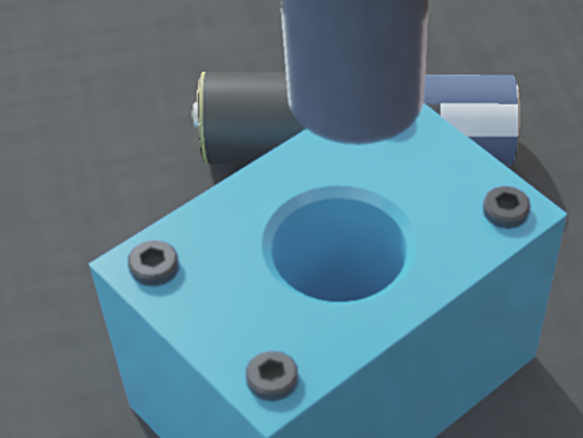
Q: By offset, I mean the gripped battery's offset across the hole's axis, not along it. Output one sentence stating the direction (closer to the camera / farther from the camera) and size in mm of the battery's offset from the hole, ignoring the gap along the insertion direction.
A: The battery is 1 mm closer to the camera.

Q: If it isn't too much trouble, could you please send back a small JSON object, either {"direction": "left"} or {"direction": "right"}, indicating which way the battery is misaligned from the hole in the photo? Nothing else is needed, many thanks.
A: {"direction": "right"}
